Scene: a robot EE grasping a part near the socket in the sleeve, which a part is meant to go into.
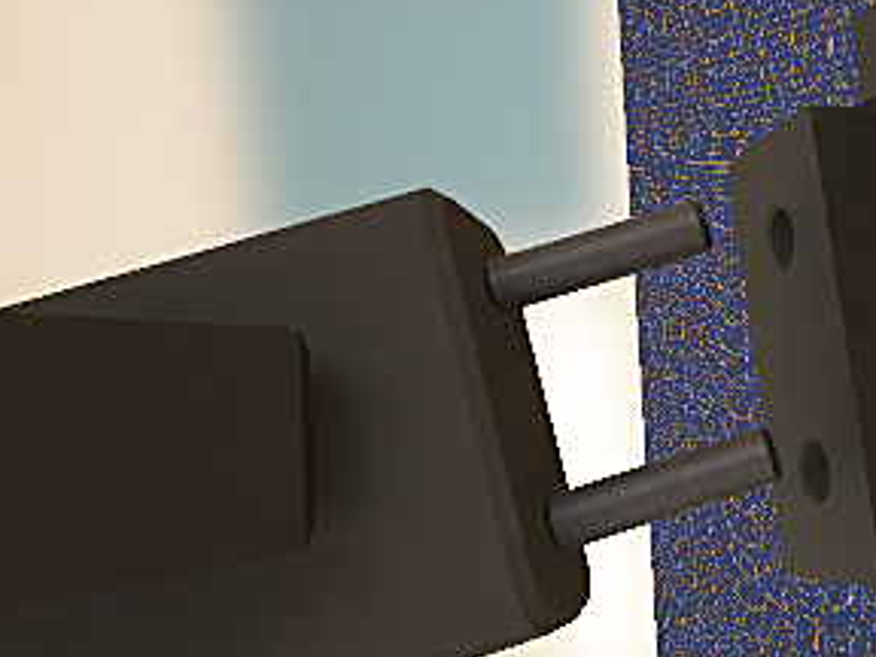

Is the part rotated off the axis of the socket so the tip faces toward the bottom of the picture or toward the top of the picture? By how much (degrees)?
11° up
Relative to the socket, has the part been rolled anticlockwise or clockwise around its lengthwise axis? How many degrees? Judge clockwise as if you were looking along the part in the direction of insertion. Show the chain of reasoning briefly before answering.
Across its tip, its midline runs from (699, 200) to (783, 478)
Matched to the socket, that would run from (698, 197) to (783, 477)
So it's rolled about 6° anticlockwise
Answer: 6° anticlockwise
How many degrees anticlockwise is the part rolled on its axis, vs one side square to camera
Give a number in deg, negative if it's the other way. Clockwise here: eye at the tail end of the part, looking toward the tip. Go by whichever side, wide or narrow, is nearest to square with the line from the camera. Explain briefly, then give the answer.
Across its tip, its midline runs from (699, 200) to (783, 478)
Square to the camera, that would run from (697, 195) to (783, 476)
So it's rolled about 9° anticlockwise
Answer: 9
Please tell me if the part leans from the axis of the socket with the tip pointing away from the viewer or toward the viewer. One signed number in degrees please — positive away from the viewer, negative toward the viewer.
-25
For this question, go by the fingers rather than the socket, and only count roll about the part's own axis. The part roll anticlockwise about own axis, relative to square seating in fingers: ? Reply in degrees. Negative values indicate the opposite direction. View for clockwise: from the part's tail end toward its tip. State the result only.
10
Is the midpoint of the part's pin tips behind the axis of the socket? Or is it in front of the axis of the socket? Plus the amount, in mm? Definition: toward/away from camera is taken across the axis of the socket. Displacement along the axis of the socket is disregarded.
0.1 mm behind
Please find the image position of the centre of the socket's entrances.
(796, 352)
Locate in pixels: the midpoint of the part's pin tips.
(740, 335)
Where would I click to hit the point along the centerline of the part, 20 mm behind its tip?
(488, 414)
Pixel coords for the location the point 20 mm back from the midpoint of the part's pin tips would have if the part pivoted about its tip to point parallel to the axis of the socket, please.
(470, 365)
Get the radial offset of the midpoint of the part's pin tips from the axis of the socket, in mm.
1.9
